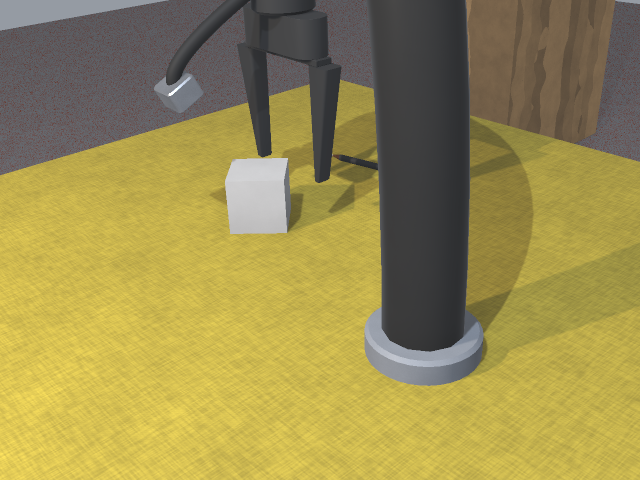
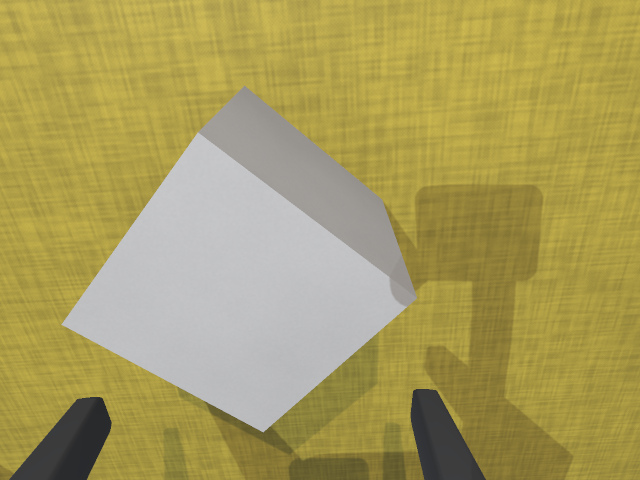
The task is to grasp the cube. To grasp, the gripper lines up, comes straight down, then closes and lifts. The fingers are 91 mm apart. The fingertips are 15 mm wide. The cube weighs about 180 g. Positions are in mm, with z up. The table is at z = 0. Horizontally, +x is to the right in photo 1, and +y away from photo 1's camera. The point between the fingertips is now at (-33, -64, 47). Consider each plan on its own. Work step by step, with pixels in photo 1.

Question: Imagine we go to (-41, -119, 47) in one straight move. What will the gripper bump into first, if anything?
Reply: Path of the gripper's tip: (292, 167) to (282, 189)
Height above the table: 47 mm to 47 mm
After 31 mm, a finger hits the cube at (254, 158).
Answer: The cube

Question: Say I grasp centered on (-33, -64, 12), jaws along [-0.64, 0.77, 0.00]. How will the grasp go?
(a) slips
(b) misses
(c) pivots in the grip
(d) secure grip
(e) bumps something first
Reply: Open fingertips: (269, 185) and (321, 211)
Their height above the table: 12 mm
Way in: clear.
The fingers overlap it by 46 mm from their tips.
They meet a corner or a slope.
That's too steep for friction to hold.
Answer: a
